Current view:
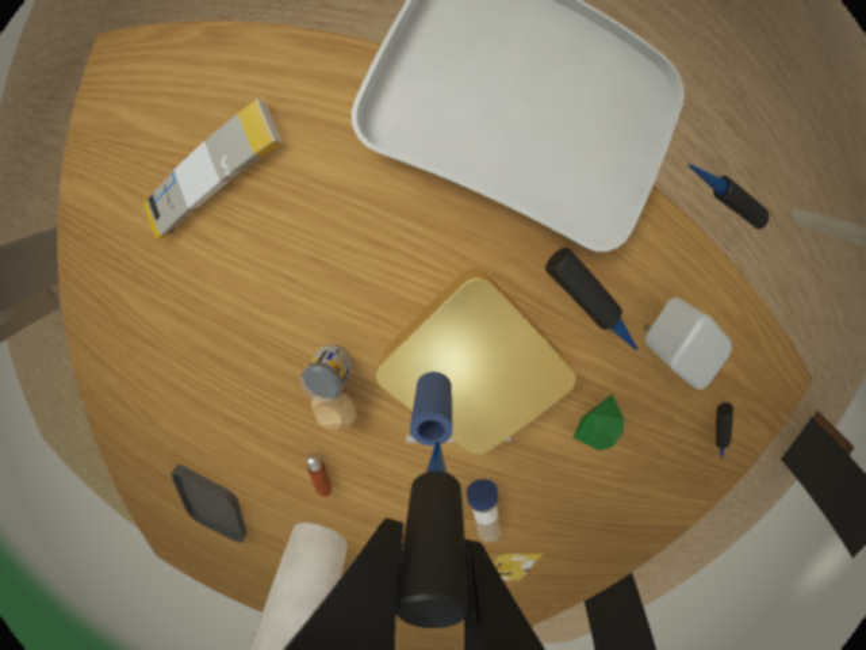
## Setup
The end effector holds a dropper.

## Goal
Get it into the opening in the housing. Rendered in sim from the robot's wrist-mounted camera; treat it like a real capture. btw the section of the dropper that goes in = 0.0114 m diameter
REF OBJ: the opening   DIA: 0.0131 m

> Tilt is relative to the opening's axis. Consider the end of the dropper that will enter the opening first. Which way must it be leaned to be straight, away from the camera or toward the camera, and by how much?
Toward the camera, 13°

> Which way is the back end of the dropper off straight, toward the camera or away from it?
Toward the camera, by 13°.

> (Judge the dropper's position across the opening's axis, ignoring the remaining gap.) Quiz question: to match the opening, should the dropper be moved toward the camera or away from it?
Toward it
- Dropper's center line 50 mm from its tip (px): (435, 519)
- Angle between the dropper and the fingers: 11 degrees
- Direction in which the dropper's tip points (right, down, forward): [0.03, -0.18, 0.98]

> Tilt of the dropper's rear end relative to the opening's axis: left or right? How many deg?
0 degrees
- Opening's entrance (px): (431, 430)
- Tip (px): (437, 443)
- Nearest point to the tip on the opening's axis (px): (430, 440)
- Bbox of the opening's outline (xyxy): [417, 420, 444, 440]
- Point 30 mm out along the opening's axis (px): (427, 478)
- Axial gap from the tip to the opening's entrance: 0.7 cm
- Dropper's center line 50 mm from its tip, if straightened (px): (433, 537)
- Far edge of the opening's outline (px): (430, 440)
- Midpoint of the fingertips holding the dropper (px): (433, 533)
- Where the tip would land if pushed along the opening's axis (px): (438, 433)
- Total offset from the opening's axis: 0.4 cm
